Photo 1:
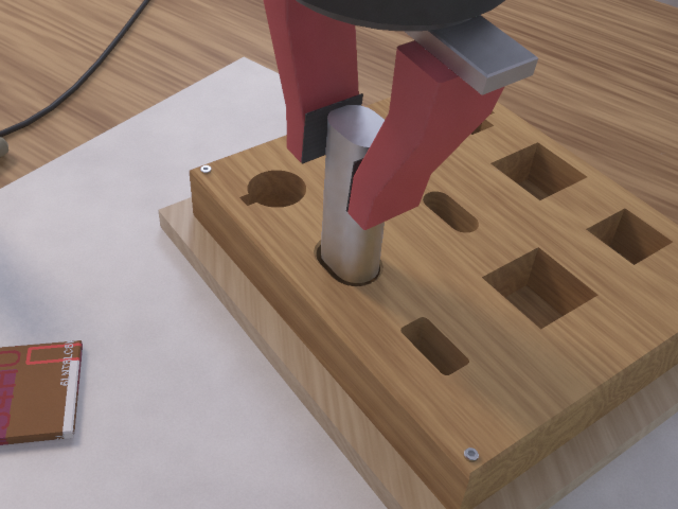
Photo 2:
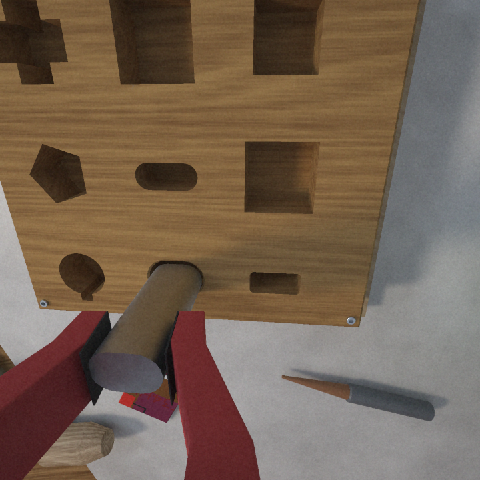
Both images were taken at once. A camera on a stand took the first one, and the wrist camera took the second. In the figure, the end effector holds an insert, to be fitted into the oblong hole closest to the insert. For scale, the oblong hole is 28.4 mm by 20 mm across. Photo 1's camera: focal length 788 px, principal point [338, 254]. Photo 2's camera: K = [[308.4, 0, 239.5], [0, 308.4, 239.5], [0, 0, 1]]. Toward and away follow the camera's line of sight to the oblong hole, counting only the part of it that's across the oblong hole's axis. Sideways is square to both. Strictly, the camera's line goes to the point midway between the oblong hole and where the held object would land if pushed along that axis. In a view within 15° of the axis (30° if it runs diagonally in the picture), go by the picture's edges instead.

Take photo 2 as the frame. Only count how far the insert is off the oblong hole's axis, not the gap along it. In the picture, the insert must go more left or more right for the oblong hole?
More left
